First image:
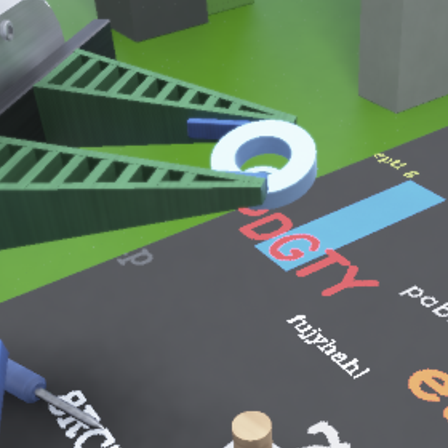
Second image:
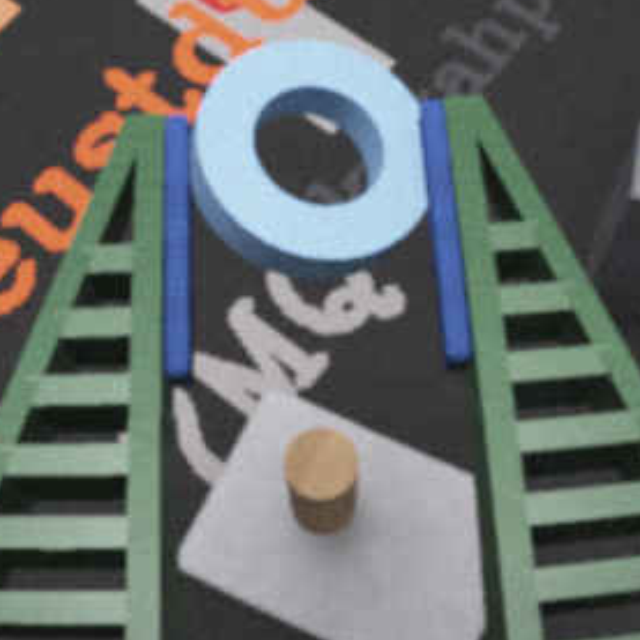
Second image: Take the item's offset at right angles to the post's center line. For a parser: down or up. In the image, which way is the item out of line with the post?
up
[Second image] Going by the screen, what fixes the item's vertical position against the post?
Bring it lower
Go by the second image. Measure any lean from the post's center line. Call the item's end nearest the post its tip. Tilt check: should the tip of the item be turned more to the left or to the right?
right
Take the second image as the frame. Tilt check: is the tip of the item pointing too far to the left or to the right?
left
